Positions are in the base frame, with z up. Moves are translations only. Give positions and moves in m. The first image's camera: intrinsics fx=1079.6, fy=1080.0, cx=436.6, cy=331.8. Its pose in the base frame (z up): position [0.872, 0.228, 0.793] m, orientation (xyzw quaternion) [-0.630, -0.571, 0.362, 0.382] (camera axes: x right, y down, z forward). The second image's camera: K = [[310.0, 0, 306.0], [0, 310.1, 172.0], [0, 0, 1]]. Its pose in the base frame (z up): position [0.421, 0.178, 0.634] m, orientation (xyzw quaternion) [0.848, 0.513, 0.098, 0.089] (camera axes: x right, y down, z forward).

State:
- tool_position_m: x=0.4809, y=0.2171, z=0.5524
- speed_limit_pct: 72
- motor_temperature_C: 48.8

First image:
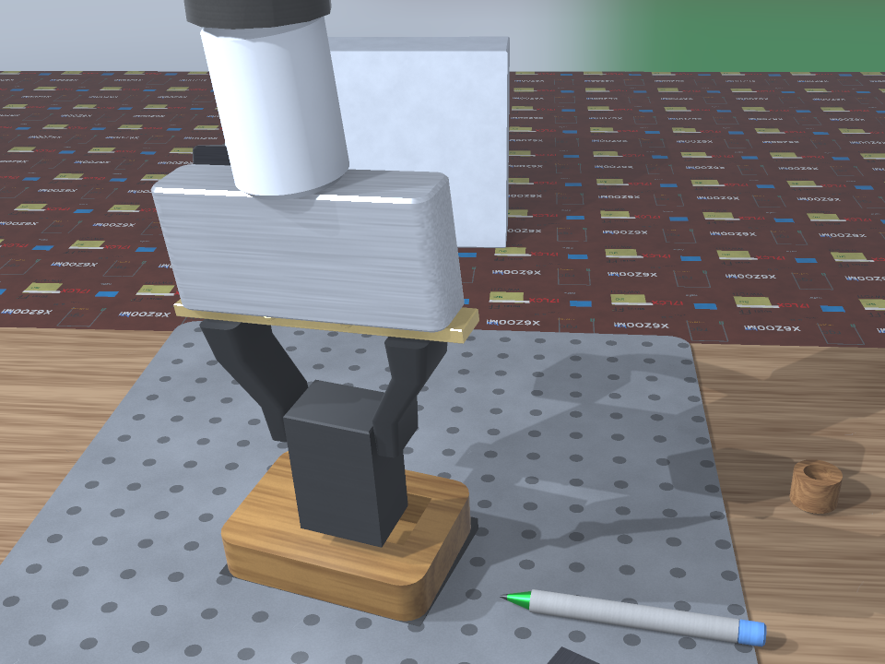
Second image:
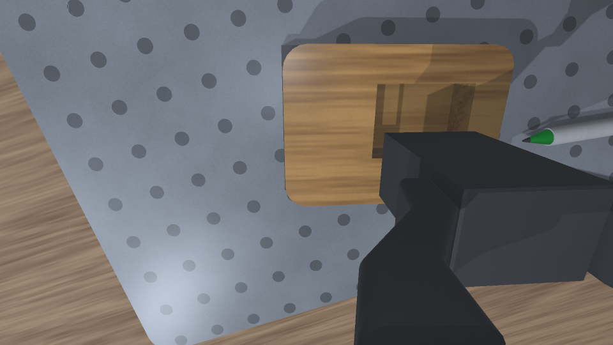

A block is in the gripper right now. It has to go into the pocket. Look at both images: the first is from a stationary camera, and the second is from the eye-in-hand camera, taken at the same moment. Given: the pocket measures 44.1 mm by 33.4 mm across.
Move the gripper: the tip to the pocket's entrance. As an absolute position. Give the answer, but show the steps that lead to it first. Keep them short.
Now at x=0.4809, y=0.2171, z=0.5524
Move by x=-0.0152, y=0.0086, z=-0.0079
x: 0.4809 - 0.0152 = 0.4657
y: 0.2171 + 0.0086 = 0.2257
z: 0.5524 - 0.0079 = 0.5445
Answer: x=0.4657, y=0.2257, z=0.5445

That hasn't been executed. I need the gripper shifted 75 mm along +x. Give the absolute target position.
x=0.5559, y=0.2171, z=0.5524
